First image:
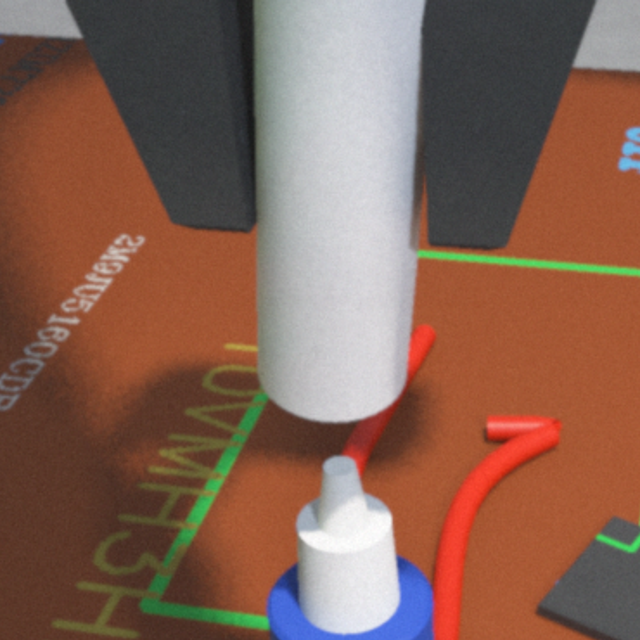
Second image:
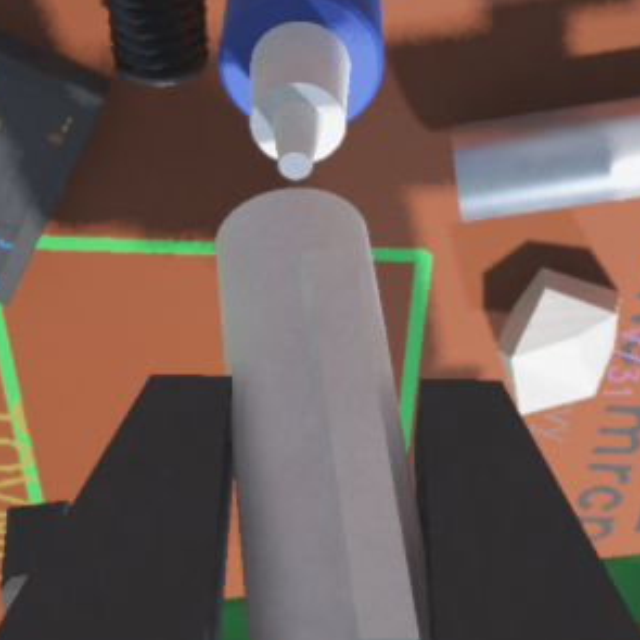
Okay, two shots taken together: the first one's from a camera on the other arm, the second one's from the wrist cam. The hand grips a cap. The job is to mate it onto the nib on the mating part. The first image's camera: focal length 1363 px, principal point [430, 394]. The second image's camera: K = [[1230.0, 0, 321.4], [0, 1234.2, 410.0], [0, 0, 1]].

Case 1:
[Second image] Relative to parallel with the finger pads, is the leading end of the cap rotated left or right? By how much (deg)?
7° left
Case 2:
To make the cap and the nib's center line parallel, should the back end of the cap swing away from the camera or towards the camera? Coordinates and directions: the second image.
towards
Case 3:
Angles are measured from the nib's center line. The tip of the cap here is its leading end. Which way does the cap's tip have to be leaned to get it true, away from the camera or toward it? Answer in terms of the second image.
Away
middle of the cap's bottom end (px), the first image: [332, 371]
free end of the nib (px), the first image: [339, 466]
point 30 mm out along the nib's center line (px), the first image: [321, 222]
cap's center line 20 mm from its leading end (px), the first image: [339, 216]
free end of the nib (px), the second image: [295, 166]
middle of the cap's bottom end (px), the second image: [291, 241]
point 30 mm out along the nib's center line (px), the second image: [284, 362]
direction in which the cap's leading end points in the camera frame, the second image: [-0.11, -0.81, 0.57]
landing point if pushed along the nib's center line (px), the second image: [295, 166]
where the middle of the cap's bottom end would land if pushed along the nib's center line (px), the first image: [339, 466]
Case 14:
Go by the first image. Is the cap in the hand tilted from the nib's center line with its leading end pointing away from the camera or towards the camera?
away
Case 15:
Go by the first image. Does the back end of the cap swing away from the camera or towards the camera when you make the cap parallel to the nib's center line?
away
